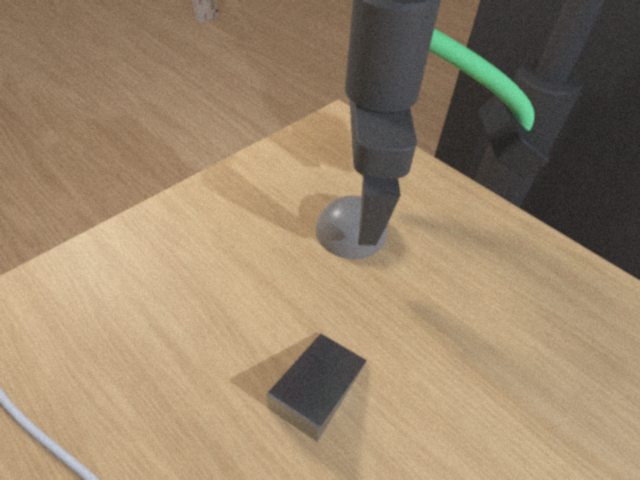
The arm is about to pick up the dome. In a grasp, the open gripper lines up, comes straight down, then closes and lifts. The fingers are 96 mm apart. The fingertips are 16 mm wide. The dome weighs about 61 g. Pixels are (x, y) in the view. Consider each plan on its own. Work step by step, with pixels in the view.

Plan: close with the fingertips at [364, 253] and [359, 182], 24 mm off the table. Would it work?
Way in: clear.
The fingers overlap it by 12 mm from their tips.
They meet a corner or a slope.
That's too steep for friction to hold.
Answer: No.

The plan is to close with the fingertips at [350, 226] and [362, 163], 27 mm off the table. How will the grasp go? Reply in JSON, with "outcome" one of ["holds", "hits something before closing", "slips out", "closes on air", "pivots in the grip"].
Way in: a finger hits the dome at [353, 224].
Answer: {"outcome": "hits something before closing"}
